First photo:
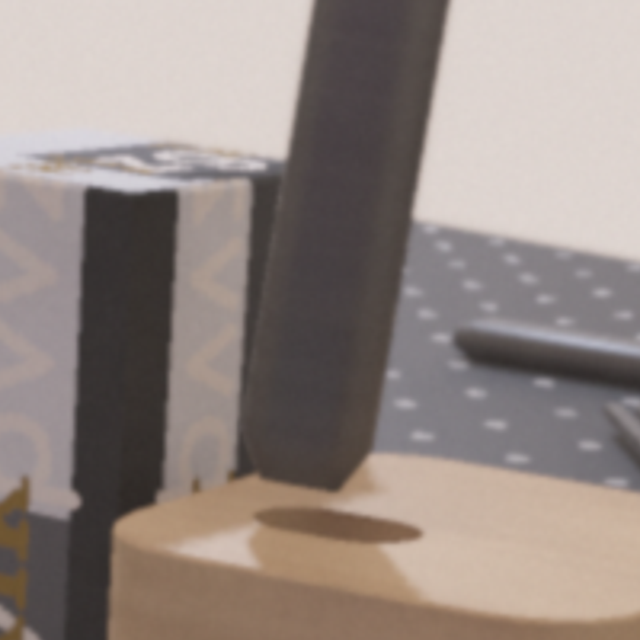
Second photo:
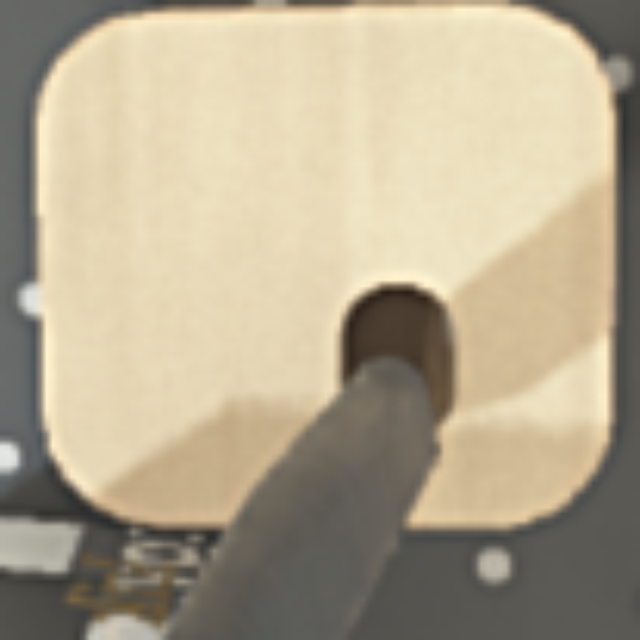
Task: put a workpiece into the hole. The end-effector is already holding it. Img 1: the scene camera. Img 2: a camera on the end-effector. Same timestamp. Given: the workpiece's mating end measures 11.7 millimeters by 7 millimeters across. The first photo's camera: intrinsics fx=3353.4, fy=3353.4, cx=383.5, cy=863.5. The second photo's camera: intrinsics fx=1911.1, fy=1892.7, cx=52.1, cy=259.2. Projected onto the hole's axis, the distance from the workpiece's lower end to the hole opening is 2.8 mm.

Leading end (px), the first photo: [298, 485]
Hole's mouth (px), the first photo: [338, 525]
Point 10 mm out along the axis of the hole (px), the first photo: [346, 409]
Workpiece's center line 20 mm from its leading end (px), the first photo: [338, 253]
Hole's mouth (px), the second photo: [397, 363]
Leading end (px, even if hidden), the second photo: [399, 413]
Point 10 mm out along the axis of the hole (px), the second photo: [404, 385]
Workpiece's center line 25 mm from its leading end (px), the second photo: [357, 475]
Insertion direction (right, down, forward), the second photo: [0.12, -0.14, 0.98]
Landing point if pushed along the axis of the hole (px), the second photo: [398, 406]
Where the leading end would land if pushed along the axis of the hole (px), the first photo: [296, 517]
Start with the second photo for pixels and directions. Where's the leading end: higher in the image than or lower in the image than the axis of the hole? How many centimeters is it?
Lower, 0.4 cm
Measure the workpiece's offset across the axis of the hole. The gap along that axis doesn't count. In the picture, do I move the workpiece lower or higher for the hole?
Move it higher in the picture.
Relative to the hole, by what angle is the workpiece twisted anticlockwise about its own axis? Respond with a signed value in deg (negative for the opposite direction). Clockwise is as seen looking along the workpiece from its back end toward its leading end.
+13
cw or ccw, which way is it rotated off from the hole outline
ccw
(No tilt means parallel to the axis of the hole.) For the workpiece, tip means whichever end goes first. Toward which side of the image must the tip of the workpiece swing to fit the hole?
Left
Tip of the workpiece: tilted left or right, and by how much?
Right by 11°
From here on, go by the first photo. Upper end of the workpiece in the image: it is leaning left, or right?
right
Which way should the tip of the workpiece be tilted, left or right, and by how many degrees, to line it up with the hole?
Right, 6 degrees
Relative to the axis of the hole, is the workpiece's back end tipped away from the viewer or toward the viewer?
Away
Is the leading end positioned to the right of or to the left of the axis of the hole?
Left
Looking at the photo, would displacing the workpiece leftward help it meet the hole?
No
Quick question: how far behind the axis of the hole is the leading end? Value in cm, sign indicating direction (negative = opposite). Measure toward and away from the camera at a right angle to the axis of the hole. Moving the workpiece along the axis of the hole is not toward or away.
+0.2
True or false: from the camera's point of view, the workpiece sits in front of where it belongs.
False
